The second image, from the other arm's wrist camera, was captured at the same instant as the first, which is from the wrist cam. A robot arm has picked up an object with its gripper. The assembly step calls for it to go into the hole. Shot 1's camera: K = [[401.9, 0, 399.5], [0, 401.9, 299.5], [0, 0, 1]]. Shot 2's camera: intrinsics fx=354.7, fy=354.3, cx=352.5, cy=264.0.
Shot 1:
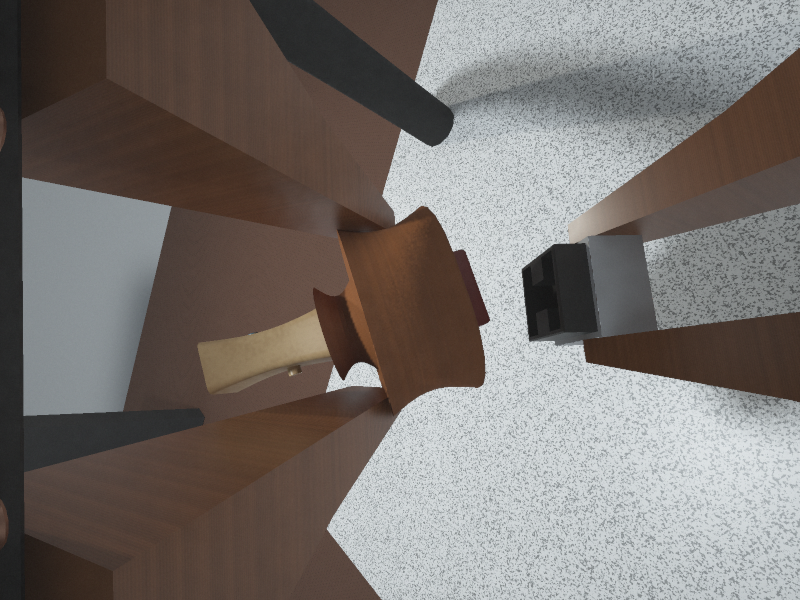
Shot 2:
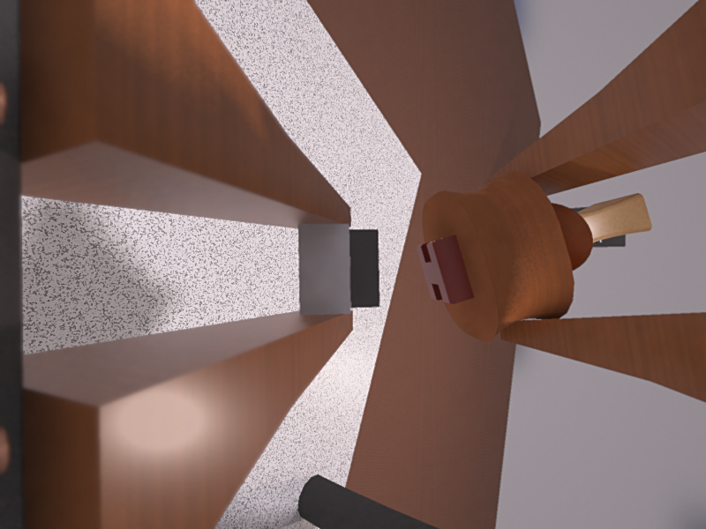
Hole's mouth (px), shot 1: (539, 296)
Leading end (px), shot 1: (468, 292)
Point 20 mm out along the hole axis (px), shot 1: (471, 298)
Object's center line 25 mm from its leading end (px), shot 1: (386, 318)
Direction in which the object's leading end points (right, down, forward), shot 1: [0.95, -0.29, 0.13]
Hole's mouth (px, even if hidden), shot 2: (374, 268)
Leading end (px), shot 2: (431, 273)
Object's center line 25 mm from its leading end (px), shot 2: (498, 252)
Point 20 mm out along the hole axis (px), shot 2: (432, 267)
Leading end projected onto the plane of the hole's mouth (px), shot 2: (373, 274)
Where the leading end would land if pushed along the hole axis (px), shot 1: (536, 290)
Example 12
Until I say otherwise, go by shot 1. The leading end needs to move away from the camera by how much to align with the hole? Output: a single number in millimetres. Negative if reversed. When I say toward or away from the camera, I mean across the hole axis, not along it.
-2
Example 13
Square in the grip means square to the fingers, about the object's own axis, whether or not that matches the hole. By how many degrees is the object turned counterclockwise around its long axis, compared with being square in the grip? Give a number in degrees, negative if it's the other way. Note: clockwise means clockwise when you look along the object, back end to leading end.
10
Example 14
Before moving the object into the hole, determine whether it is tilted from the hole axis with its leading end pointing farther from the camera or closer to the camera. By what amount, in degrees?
3 degrees farther
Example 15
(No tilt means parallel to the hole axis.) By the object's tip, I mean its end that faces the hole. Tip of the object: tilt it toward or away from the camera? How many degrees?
Toward, 3°
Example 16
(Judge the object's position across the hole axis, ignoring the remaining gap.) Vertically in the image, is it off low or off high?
High
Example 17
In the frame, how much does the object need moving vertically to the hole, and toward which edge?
2 mm, toward the bottom edge
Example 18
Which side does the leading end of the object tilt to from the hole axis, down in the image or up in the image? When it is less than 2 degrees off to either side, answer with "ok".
Up
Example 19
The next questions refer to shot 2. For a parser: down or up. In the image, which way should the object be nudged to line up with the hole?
up
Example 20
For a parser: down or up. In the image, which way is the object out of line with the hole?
down
